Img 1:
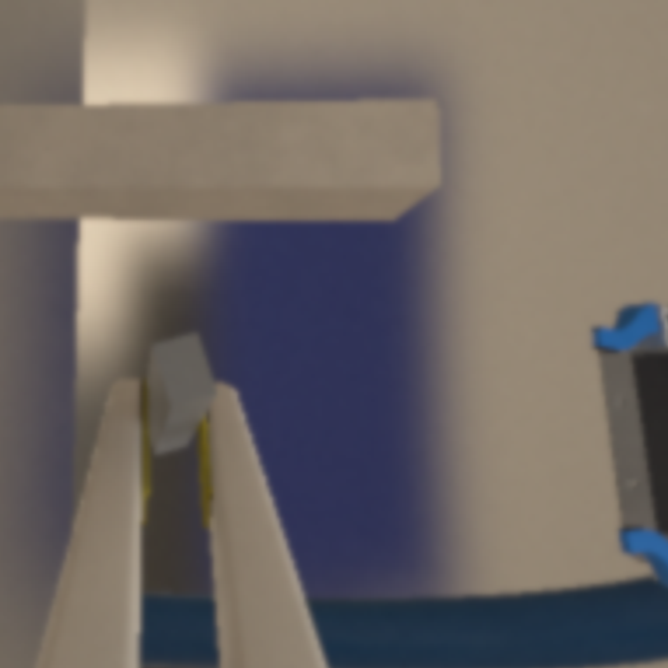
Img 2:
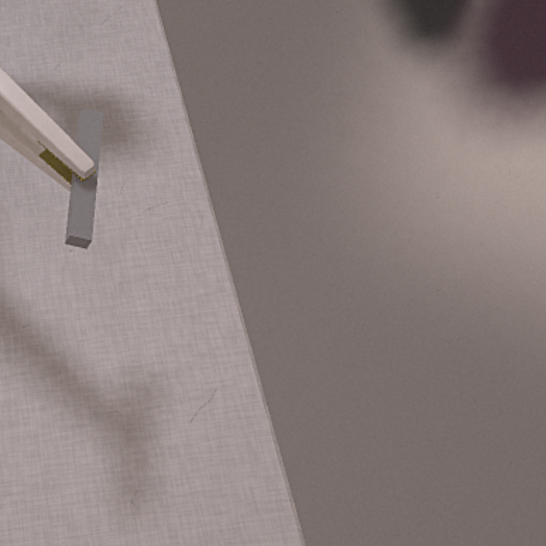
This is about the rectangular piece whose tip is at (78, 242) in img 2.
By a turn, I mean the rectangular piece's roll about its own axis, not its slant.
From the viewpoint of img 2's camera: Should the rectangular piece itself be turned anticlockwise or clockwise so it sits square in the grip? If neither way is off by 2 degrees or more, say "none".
Anticlockwise
